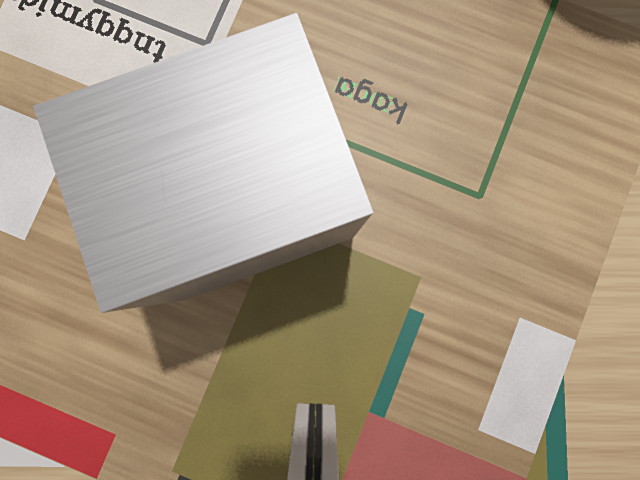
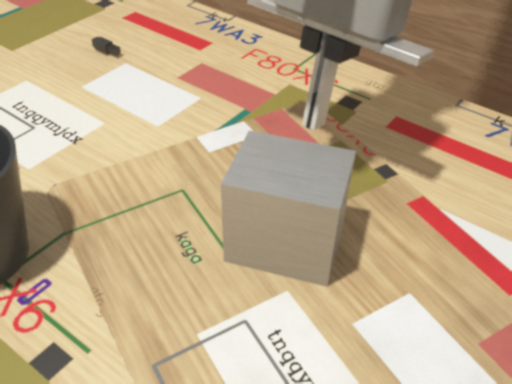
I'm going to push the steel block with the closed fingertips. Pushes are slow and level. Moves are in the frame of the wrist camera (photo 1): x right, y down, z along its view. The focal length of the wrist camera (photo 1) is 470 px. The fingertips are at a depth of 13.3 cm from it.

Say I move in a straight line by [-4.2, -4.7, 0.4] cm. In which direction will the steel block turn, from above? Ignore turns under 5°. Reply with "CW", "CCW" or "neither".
CW
